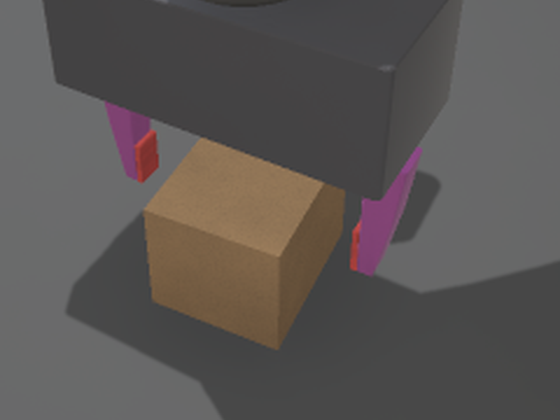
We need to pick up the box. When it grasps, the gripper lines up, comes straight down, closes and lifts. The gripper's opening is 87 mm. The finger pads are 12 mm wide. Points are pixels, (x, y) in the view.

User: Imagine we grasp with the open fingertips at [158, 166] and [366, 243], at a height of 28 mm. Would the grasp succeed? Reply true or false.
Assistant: true
